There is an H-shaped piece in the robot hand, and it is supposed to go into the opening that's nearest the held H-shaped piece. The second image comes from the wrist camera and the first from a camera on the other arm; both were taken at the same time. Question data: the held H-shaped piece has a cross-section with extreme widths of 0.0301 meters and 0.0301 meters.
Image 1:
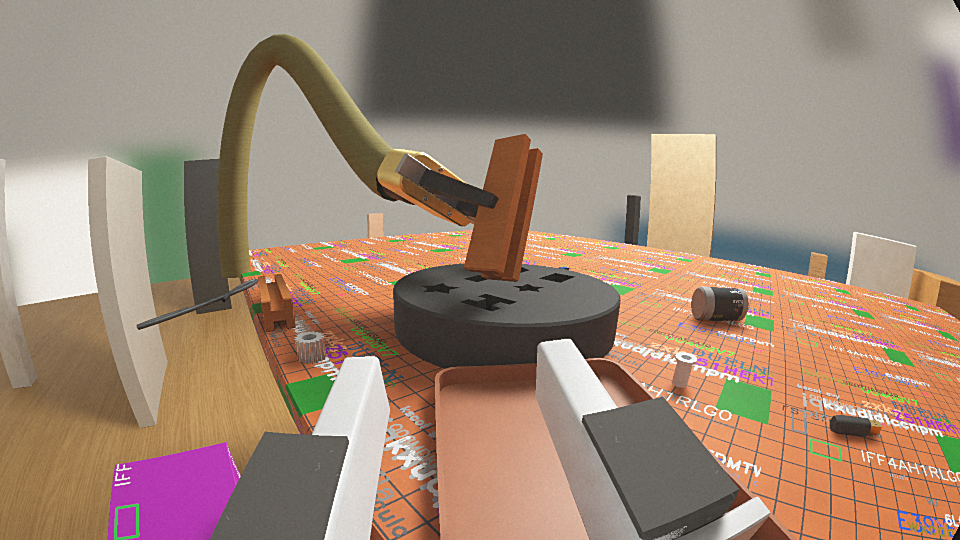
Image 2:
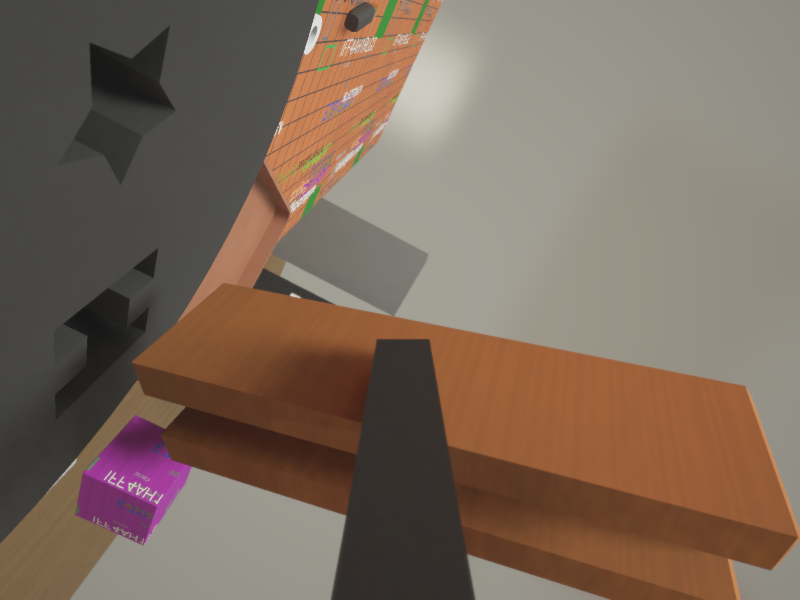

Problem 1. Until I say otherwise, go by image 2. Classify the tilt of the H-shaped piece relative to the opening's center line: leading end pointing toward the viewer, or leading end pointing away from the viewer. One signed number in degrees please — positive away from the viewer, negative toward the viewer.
24.4

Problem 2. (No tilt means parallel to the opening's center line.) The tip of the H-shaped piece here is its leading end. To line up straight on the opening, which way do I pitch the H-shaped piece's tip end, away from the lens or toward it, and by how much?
Toward the lens, 24.4°

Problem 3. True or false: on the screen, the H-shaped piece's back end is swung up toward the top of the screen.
True

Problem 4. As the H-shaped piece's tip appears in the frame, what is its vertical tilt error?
Tip tilted down
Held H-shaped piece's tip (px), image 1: (491, 275)
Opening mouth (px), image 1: (488, 301)
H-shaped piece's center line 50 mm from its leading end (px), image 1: (504, 213)
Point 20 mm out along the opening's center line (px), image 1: (489, 276)
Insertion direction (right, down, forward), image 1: [-0.02, 0.98, 0.21]
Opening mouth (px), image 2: (108, 331)
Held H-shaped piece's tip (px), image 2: (194, 367)
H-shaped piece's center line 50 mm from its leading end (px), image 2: (393, 418)
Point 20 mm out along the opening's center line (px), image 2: (188, 370)
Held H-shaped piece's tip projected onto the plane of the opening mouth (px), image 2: (112, 328)
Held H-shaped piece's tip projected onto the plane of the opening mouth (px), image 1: (490, 302)
